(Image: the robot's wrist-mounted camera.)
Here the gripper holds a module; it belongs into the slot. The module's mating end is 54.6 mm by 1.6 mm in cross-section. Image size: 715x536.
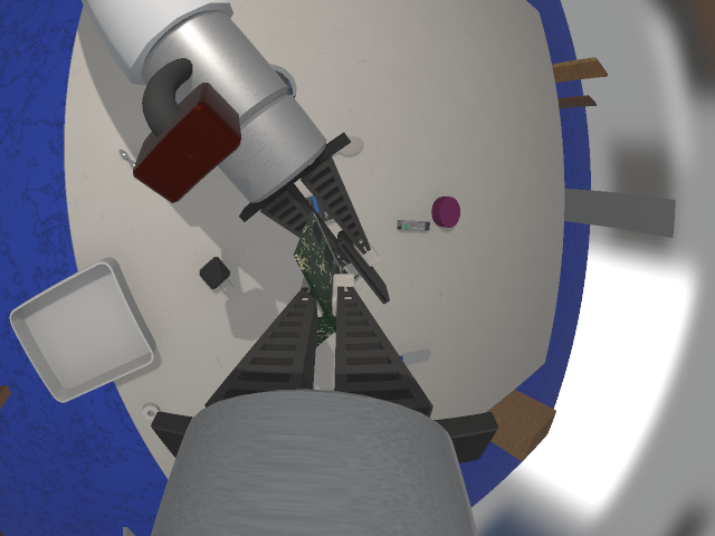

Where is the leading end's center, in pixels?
(331, 252)
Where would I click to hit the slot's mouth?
(365, 274)
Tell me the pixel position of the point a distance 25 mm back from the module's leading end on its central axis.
(329, 271)
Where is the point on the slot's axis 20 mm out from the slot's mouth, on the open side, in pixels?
(367, 288)
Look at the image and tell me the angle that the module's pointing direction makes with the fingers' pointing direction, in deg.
1
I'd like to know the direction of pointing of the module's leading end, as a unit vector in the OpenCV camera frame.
[-0.03, -0.45, 0.89]
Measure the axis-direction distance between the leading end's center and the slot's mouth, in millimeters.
26
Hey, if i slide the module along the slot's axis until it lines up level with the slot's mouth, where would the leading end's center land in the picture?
(332, 236)
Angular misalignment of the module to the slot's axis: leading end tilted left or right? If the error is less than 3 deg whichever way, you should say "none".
none
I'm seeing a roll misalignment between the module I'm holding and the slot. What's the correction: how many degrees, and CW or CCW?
13° CCW
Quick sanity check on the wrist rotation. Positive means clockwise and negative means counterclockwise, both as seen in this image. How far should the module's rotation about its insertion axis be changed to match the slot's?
-13°
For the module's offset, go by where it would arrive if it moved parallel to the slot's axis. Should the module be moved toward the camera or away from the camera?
away from the camera
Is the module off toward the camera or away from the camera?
toward the camera
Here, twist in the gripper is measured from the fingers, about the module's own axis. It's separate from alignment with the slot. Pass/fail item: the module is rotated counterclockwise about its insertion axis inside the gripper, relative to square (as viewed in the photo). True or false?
True
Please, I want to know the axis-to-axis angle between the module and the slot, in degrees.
1
